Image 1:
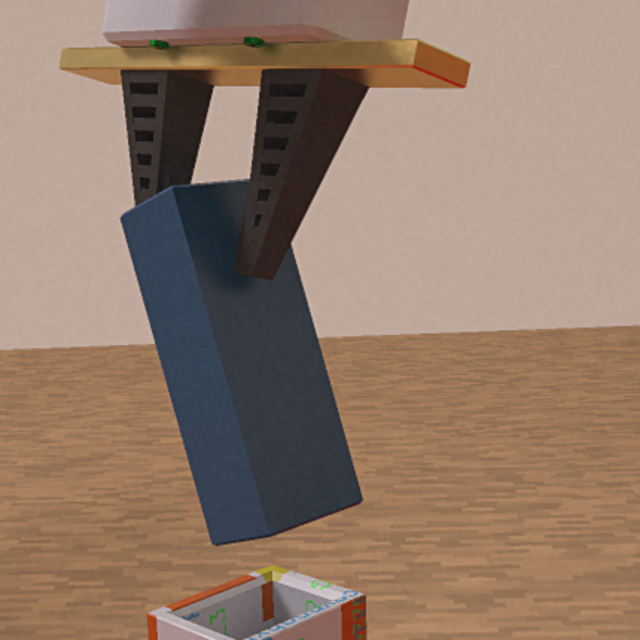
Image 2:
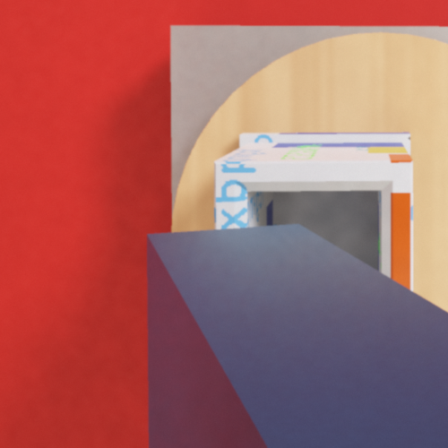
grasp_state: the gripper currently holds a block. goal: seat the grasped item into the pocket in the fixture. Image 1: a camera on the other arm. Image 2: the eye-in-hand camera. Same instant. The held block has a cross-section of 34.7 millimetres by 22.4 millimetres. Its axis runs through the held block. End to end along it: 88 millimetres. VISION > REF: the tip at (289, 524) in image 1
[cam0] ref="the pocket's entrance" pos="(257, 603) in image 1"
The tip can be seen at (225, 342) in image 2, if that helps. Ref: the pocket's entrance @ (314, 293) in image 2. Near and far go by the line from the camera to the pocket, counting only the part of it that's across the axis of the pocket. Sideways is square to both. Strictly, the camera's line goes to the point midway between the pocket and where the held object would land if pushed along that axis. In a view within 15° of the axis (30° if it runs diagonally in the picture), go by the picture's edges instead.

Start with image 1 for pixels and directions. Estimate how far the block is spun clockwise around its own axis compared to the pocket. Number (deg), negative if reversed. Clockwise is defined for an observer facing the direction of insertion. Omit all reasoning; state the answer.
0
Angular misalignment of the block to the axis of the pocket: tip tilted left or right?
Right
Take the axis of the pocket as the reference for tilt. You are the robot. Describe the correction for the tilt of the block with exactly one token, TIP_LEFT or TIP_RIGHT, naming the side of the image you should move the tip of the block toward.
TIP_LEFT
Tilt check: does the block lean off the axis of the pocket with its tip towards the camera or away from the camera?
Towards
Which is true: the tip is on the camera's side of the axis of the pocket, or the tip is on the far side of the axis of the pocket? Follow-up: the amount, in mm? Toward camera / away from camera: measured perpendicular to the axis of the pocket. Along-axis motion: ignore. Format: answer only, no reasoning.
7.7 mm to the camera's side
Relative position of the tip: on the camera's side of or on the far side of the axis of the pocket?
Camera's side
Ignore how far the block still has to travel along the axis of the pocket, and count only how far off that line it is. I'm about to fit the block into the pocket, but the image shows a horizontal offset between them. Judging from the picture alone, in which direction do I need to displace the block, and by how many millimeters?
Left, 9.1 mm.
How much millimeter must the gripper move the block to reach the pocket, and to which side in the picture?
9.1 mm to the left
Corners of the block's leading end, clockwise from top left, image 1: (217, 546), (305, 514), (359, 504), (270, 537)
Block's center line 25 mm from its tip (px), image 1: (262, 431)
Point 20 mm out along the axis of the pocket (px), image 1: (254, 532)
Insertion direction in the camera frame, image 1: [0.05, 0.97, 0.25]
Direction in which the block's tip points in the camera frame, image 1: [0.27, 0.96, 0.00]
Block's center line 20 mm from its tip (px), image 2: (252, 386)
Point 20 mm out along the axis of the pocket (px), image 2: (307, 325)
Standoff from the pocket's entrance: 24.5 mm
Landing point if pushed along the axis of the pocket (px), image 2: (247, 300)
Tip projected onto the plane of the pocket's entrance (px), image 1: (292, 613)
